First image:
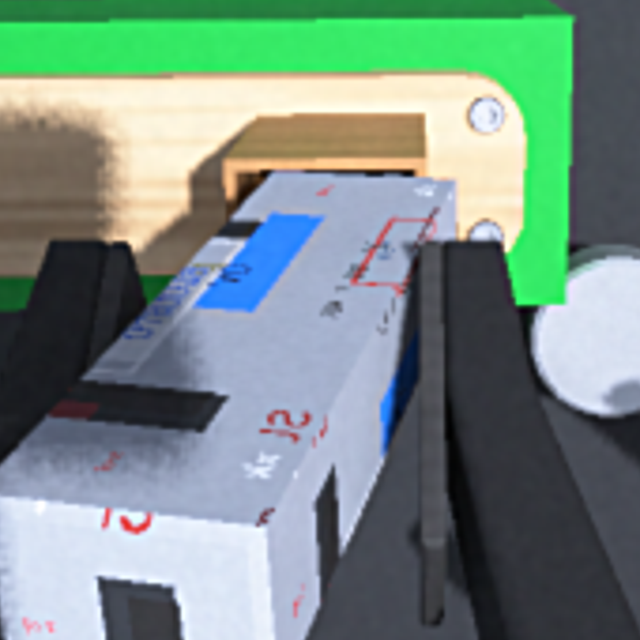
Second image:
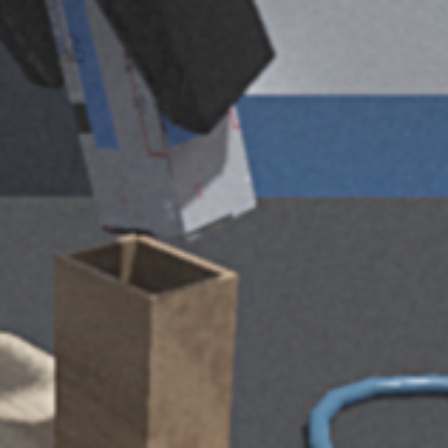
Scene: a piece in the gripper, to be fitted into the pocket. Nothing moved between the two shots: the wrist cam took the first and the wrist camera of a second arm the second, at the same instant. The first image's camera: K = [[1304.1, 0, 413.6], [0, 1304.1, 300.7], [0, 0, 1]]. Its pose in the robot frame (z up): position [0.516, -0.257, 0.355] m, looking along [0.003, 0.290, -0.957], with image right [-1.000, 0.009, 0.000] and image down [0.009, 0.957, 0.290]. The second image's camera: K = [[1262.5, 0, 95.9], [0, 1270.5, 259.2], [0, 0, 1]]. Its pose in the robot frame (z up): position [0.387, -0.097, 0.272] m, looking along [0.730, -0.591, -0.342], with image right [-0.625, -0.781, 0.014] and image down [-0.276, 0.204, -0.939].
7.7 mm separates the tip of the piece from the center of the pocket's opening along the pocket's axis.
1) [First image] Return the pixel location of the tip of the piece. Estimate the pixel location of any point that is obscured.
(369, 229)
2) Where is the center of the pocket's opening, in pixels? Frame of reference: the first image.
(327, 231)
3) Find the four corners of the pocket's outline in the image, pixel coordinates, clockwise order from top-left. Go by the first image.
(234, 170), (416, 168), (417, 290), (241, 292)
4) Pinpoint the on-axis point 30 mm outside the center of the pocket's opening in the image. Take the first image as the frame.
(308, 305)
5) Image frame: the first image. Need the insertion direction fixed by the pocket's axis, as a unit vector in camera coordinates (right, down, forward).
[0.00, -0.29, 0.96]
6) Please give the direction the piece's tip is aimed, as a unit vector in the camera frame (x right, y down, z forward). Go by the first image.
[0.22, -0.42, 0.88]
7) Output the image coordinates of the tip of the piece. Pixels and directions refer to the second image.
(178, 224)
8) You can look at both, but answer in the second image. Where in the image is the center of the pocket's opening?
(144, 264)
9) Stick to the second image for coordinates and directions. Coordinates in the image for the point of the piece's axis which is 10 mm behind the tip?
(164, 161)
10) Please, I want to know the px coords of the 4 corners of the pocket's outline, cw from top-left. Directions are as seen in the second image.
(65, 255), (136, 237), (226, 274), (153, 295)
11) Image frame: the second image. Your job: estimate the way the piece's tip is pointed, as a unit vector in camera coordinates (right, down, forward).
[0.24, 0.94, 0.26]
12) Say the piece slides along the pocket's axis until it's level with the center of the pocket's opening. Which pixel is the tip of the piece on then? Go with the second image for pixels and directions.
(176, 271)
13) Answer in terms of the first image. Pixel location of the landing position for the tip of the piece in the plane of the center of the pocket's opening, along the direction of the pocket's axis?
(371, 214)
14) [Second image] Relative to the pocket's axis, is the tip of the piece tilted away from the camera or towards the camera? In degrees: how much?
4° towards
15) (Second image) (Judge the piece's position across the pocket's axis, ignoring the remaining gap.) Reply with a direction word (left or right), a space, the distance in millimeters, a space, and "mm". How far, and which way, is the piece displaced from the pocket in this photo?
right 5.1 mm
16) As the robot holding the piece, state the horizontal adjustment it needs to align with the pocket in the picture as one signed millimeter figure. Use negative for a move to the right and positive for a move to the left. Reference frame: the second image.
+5.1 mm
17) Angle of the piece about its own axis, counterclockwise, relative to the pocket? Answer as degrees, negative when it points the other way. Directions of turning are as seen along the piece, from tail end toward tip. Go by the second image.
-1
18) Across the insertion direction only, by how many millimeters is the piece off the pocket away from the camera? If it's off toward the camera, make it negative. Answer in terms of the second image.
-2.5 mm
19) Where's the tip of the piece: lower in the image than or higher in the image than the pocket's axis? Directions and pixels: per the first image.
Higher
